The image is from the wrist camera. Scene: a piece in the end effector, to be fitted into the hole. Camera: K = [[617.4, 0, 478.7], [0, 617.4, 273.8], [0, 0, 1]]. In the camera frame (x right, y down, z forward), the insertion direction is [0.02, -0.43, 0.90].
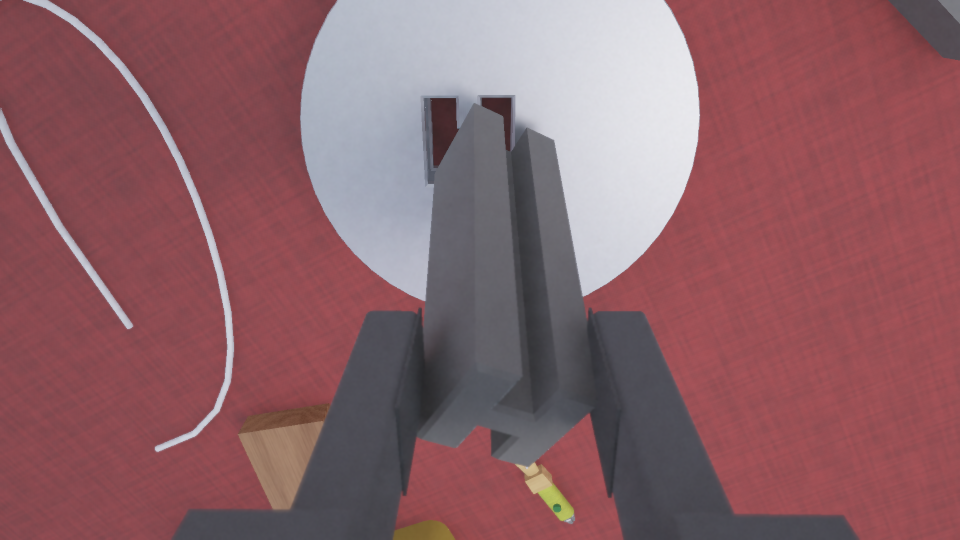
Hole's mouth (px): [468, 142]
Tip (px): [493, 155]
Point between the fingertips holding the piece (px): [504, 346]
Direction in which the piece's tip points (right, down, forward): [-0.01, -0.69, 0.72]
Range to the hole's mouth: 23.3 cm

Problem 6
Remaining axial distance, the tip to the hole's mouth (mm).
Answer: Hard to tell from nearly end-on: probably 0 to 20 mm. A look from the side would help.
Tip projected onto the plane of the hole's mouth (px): [493, 148]

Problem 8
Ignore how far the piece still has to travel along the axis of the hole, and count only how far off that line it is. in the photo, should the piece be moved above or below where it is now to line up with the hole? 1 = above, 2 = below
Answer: 1

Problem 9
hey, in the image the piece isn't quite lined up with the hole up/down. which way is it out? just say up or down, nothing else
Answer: down

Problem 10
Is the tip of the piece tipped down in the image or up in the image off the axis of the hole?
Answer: Up

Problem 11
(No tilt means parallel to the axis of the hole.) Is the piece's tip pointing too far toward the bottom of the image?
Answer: No

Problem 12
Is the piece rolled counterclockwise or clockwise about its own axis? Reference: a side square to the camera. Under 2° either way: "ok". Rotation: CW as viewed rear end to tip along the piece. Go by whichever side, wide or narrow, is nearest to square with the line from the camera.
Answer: Clockwise

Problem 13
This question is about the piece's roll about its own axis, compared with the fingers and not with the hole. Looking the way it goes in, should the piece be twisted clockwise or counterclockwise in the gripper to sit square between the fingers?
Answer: It should be twisted counterclockwise in the gripper.

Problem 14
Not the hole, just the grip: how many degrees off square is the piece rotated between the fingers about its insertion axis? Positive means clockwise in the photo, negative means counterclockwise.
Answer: 28°

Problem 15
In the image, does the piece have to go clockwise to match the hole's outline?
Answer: No.

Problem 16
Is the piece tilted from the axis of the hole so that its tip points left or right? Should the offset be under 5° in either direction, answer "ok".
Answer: ok

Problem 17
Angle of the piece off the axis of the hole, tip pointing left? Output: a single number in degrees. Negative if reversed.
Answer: +2
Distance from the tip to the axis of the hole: 9 mm
